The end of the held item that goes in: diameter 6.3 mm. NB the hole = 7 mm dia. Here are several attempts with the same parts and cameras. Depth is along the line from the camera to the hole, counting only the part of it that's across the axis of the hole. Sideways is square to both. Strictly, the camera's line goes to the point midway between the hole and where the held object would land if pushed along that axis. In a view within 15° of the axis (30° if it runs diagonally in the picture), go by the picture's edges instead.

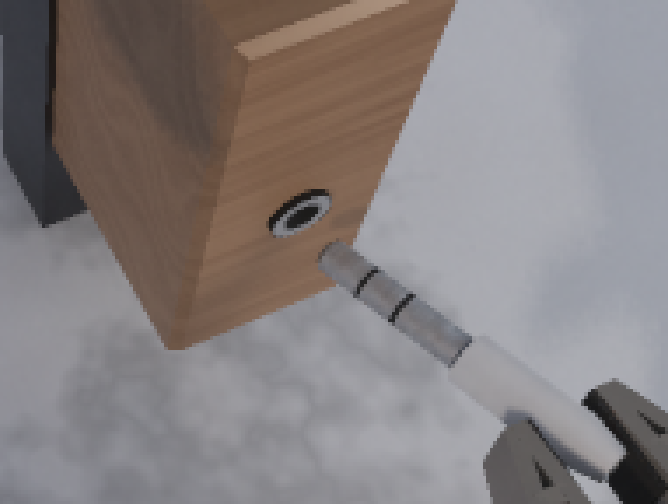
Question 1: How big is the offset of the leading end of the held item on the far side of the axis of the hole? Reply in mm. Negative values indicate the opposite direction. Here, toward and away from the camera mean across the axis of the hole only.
7.0
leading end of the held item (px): x=325, y=251

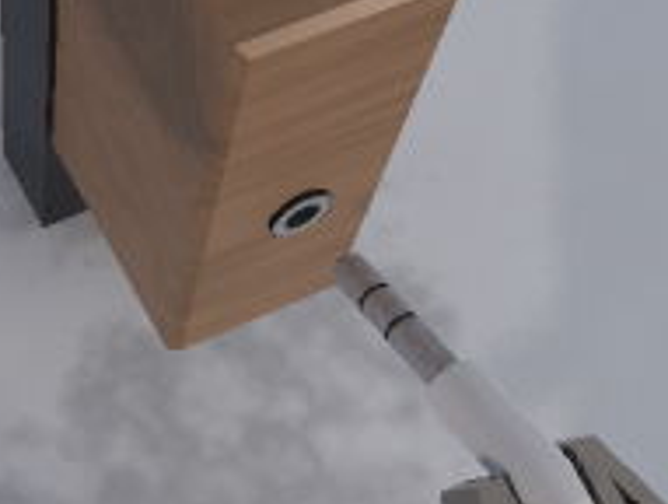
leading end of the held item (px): x=344, y=264

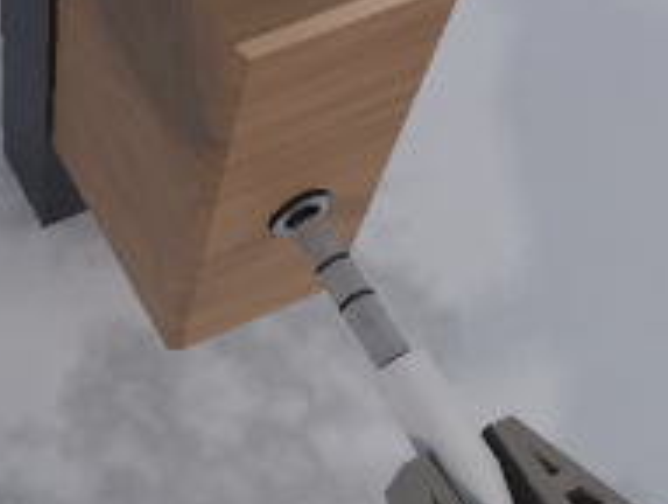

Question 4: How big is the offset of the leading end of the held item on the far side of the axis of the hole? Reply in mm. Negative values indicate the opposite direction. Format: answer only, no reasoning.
0.0
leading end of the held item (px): x=305, y=222

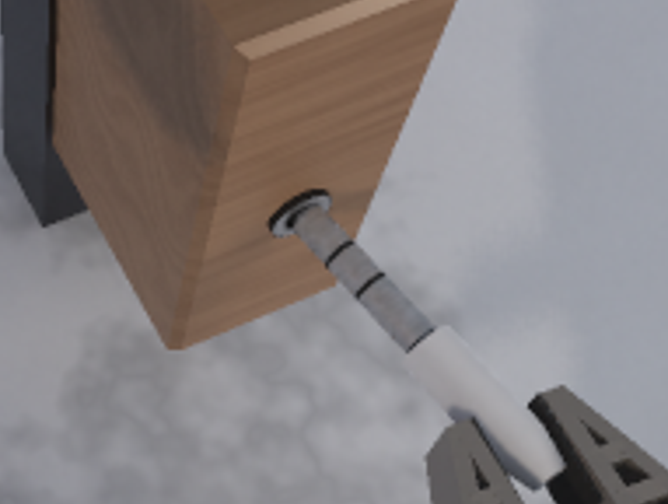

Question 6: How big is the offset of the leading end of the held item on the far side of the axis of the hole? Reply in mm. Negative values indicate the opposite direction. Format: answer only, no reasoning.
-1.3
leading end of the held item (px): x=304, y=215

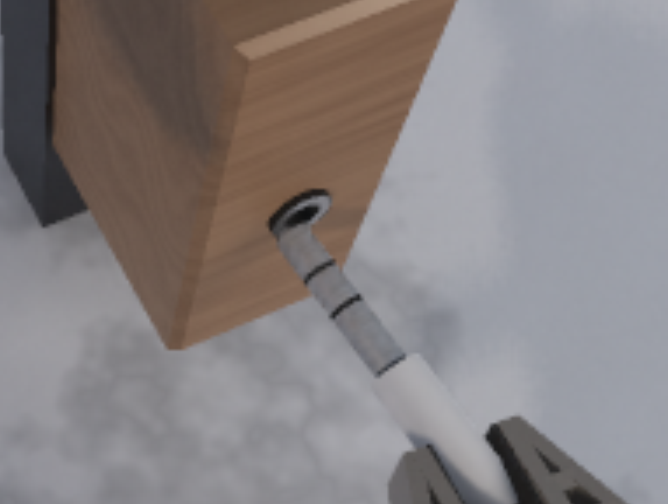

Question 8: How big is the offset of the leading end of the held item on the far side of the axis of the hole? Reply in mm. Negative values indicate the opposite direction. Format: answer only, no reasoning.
0.7
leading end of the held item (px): x=287, y=230
